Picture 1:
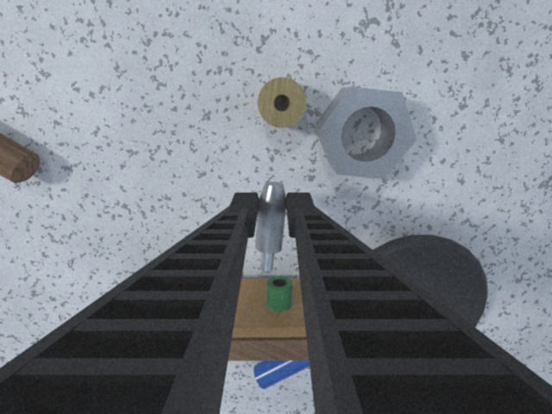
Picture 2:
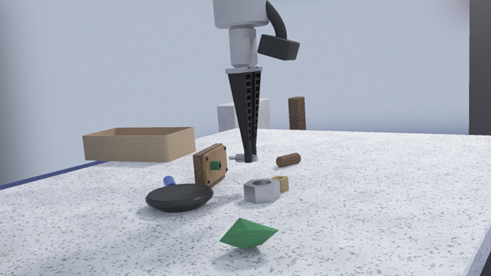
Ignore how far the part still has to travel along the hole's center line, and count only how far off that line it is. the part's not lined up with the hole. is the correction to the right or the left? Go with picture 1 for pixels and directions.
to the right
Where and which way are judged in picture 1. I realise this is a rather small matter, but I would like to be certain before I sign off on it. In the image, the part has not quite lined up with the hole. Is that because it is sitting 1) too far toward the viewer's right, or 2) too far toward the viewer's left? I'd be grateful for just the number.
2
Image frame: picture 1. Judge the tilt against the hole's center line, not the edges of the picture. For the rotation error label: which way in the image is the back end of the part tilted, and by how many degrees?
Right, 5.1°
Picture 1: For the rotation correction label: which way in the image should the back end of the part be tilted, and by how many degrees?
Left, 5.1°
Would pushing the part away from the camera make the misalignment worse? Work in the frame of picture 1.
No
